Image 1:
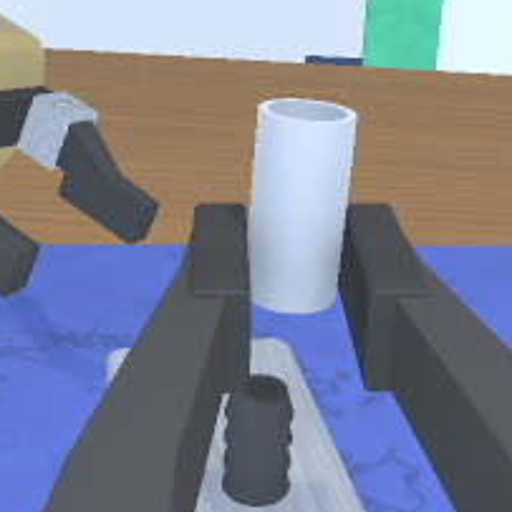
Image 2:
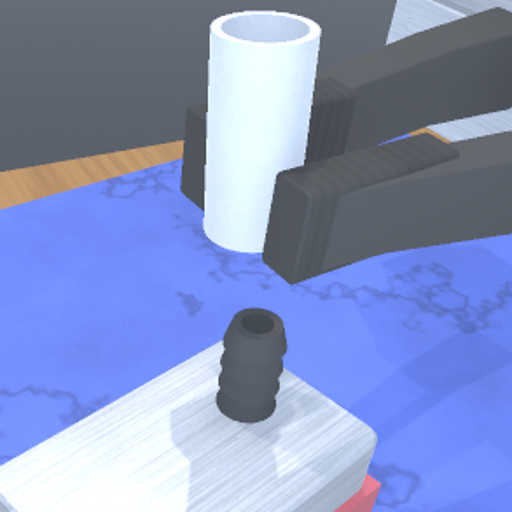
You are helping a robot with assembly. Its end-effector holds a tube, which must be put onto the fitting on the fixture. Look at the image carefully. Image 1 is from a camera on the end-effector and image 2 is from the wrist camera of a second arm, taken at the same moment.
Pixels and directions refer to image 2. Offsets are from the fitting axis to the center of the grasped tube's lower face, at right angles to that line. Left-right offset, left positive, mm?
5 mm
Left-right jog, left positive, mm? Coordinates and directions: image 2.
-5 mm
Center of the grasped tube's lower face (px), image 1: [289, 293]
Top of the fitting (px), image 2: [258, 323]
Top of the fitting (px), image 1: [260, 388]
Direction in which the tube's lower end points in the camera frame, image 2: [0.00, 0.72, 0.69]
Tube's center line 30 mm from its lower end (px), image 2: [261, 71]
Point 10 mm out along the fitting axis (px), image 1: [262, 345]
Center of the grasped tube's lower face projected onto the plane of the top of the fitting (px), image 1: [284, 384]
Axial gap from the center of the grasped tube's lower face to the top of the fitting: 21 mm
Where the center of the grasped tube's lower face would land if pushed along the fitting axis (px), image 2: [238, 313]
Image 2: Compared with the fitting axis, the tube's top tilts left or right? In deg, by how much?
Left, 2.6°
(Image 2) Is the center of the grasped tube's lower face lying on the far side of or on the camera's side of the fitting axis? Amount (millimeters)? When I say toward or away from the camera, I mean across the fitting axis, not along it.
Far side, 3 mm
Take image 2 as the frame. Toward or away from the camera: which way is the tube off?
Away from the camera
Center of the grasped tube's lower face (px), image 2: [249, 229]
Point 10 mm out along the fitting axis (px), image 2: [264, 284]
